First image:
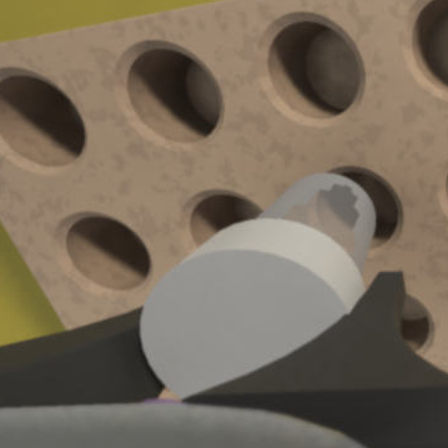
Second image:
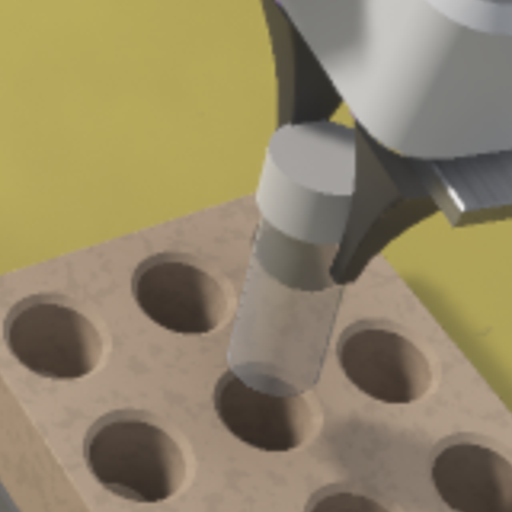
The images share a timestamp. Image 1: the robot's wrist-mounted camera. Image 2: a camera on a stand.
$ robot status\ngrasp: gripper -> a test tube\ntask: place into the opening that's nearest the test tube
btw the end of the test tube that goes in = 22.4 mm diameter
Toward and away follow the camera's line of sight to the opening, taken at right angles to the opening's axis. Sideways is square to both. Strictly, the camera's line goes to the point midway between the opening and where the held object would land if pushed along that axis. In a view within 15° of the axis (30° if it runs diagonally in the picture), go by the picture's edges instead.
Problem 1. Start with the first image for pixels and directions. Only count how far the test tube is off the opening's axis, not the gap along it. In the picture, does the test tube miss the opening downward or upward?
It misses upward in the picture.
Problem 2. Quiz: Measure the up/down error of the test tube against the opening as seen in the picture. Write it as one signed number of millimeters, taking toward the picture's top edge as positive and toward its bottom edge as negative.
+4.6 mm
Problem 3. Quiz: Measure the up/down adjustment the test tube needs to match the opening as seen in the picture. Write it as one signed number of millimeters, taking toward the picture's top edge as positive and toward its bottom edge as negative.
-4.6 mm
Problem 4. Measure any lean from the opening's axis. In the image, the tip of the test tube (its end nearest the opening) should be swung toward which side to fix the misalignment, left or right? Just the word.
right
